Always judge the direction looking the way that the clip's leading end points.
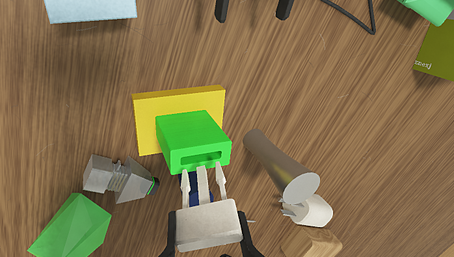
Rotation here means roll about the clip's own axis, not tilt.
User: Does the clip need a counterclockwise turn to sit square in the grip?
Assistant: No

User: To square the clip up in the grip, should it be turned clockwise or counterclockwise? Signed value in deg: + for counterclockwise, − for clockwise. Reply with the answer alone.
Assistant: -17
